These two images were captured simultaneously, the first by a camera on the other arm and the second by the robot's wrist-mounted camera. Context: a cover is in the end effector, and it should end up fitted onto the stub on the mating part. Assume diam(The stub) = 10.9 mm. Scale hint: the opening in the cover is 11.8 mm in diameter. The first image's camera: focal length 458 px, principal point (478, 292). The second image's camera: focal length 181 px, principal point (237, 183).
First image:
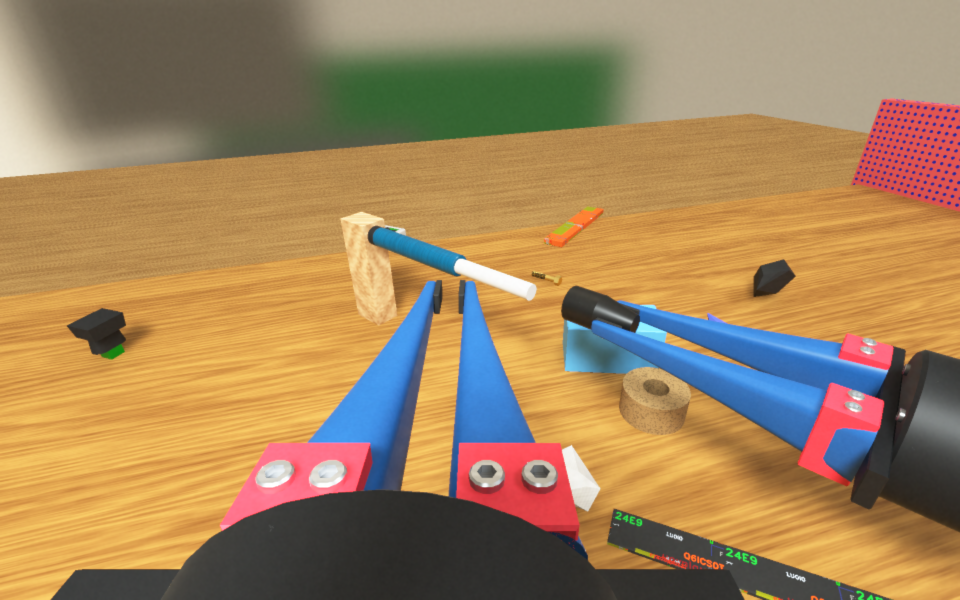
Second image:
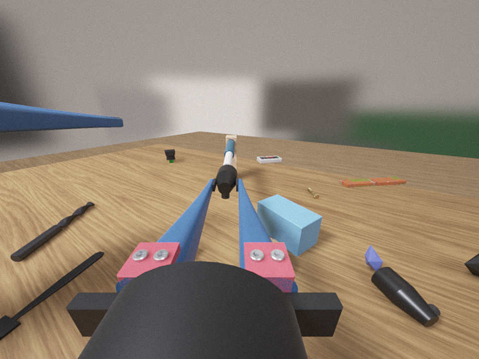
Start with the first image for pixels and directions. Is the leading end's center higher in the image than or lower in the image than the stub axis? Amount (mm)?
2 mm higher
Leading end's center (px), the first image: (571, 302)
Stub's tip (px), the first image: (531, 292)
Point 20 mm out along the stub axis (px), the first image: (558, 302)
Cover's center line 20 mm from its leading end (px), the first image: (601, 313)
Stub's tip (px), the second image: (227, 167)
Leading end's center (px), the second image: (227, 173)
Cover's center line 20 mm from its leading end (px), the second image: (226, 180)
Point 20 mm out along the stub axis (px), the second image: (226, 172)
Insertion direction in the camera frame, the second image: [0.00, -0.40, 0.92]
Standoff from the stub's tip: 28 mm
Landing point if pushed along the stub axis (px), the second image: (228, 166)
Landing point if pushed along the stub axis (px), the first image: (533, 289)
